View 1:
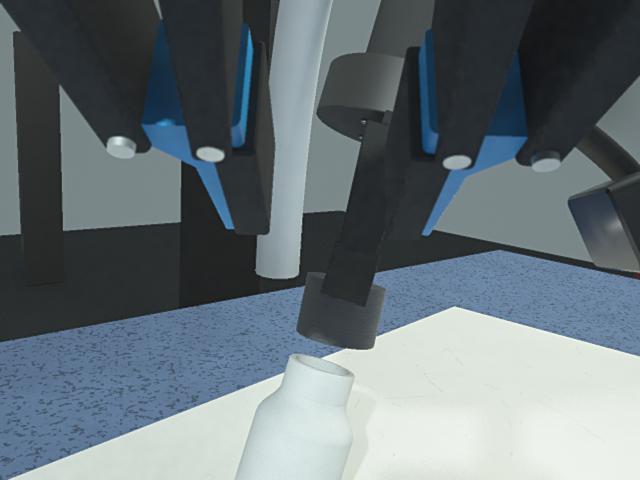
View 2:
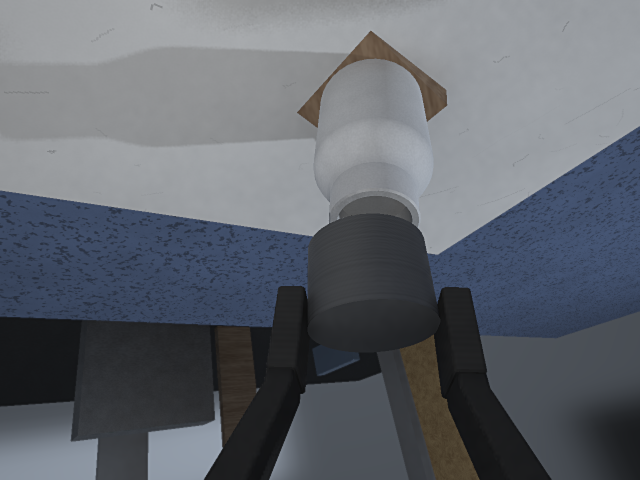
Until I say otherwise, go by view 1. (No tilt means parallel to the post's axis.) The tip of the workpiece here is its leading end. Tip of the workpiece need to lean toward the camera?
Yes
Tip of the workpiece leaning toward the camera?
No
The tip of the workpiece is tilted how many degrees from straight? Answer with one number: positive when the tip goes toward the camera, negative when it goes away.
-4°
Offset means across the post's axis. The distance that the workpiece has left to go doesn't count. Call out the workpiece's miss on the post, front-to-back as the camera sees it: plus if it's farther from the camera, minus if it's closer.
+3.3 mm
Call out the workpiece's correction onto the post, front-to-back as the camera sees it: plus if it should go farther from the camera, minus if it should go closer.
-3.3 mm
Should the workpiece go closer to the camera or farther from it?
Closer
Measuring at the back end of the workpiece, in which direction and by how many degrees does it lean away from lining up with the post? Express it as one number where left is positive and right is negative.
+5°
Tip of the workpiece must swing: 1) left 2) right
1
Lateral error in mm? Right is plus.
1.7 mm
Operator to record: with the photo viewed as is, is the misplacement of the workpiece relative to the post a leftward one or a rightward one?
Rightward
